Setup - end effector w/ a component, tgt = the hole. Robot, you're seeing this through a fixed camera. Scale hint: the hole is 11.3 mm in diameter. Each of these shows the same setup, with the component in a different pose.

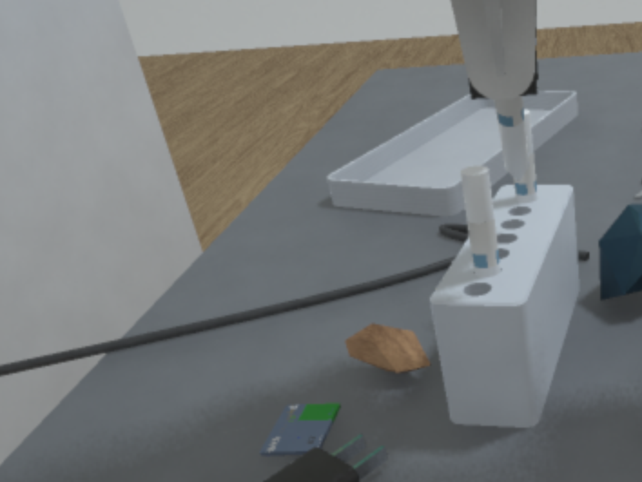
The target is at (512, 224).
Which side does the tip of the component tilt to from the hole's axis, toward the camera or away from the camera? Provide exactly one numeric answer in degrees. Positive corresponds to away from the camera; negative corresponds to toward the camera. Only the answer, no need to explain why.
32

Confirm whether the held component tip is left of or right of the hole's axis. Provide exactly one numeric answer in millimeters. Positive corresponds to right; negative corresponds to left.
4.7

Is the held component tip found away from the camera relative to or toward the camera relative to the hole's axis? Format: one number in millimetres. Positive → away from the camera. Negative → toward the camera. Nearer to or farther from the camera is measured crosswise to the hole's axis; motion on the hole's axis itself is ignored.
-5.2

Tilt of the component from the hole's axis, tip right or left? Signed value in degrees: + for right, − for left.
1
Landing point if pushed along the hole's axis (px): (523, 227)

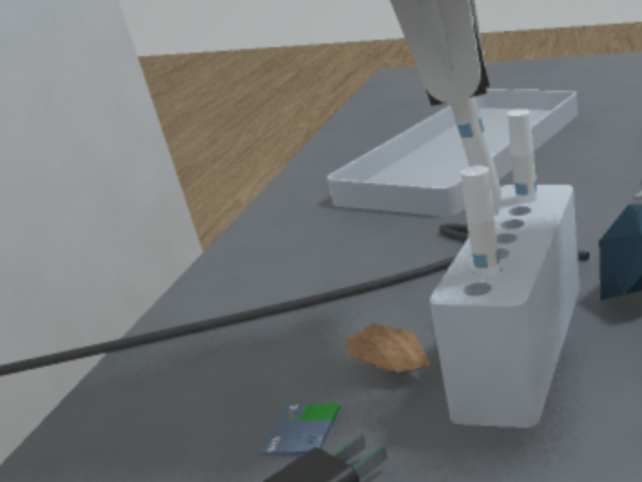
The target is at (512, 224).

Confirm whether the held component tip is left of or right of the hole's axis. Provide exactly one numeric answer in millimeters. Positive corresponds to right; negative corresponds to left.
-7.1

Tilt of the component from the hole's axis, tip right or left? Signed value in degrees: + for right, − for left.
9
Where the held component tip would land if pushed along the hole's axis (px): (497, 225)

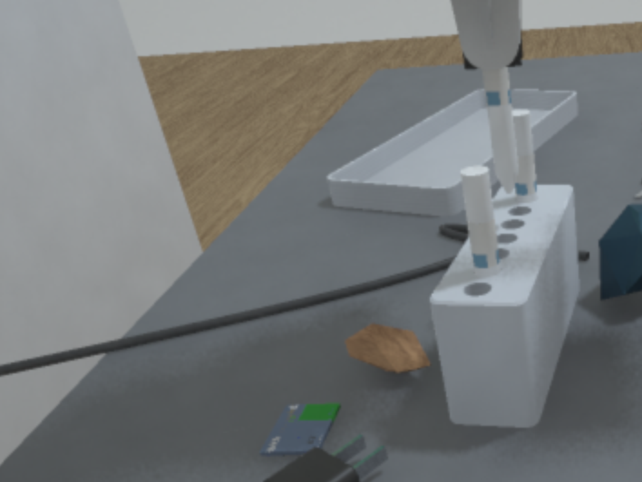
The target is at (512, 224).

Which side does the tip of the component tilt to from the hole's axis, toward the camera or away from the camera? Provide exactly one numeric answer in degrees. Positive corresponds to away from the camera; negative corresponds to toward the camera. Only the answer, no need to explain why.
-9

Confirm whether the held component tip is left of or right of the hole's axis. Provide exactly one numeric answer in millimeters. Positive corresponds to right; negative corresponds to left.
0.0

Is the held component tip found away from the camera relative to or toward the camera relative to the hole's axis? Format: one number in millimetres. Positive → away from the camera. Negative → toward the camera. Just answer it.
-0.1

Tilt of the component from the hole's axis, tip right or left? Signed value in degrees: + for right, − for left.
0
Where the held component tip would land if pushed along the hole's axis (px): (512, 224)

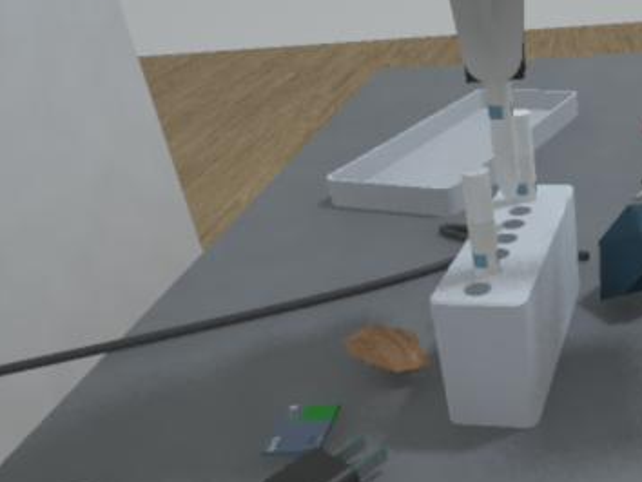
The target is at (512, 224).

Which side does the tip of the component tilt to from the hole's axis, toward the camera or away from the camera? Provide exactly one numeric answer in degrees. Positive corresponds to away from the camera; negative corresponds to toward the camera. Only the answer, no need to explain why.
0

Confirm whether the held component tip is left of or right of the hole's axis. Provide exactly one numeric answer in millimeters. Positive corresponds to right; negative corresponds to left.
0.0

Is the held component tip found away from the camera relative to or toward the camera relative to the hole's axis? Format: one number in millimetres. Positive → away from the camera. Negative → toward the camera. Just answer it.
0.0

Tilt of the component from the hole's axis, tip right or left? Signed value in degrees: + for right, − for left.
0
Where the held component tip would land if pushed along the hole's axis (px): (512, 224)

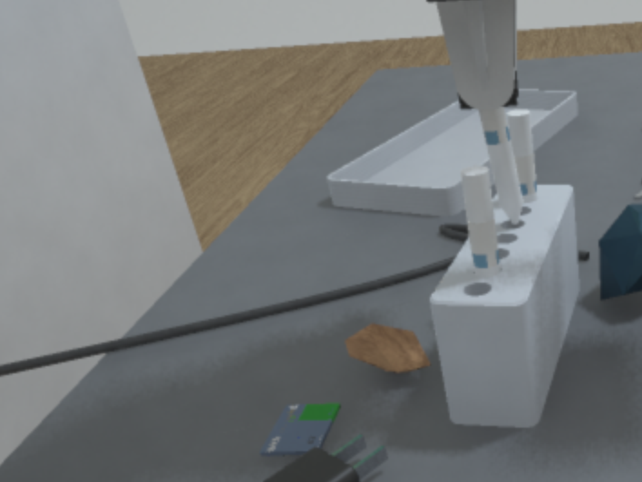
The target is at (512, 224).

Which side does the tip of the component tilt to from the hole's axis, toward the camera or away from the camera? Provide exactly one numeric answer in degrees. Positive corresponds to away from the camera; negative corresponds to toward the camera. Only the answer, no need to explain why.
-2

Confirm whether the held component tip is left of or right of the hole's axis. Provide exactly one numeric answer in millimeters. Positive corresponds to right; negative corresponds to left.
1.4

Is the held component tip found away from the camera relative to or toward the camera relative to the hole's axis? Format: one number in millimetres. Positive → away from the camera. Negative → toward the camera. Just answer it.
-1.0

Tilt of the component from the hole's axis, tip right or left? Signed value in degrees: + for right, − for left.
6
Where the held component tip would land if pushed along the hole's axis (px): (515, 224)

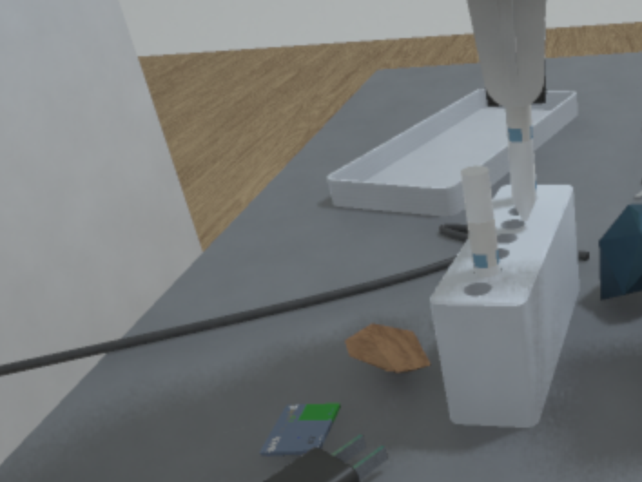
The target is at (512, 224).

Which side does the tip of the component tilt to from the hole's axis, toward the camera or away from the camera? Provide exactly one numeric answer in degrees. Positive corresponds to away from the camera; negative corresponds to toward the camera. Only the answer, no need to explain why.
4

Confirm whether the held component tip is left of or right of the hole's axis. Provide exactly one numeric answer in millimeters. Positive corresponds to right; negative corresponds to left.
5.9

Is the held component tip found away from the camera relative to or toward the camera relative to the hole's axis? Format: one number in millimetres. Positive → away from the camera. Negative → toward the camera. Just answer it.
-3.0

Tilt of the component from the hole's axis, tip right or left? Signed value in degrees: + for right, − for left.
-2
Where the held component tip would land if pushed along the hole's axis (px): (525, 225)

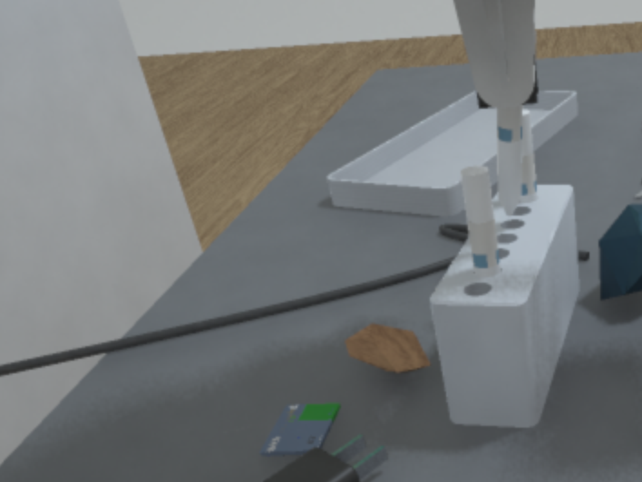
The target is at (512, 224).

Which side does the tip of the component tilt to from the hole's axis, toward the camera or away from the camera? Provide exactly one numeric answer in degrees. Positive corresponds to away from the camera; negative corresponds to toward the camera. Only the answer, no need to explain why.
9

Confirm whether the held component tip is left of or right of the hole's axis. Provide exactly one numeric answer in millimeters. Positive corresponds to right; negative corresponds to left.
-1.0

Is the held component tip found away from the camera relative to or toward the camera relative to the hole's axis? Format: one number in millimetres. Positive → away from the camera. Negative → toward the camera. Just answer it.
2.0

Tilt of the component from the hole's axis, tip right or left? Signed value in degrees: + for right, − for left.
-6
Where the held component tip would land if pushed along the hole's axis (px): (510, 222)
